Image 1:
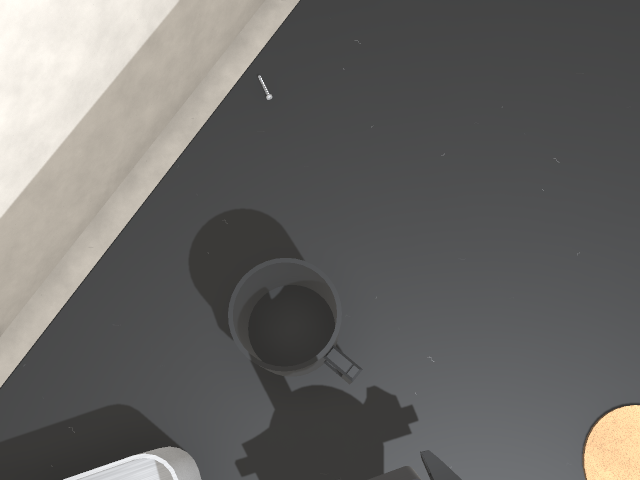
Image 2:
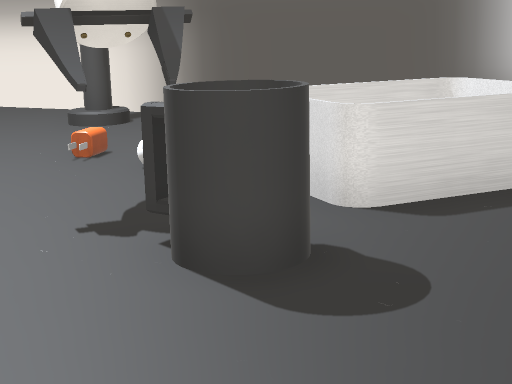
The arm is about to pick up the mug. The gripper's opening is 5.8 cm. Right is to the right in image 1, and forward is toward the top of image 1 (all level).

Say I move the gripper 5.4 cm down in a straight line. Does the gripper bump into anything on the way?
No
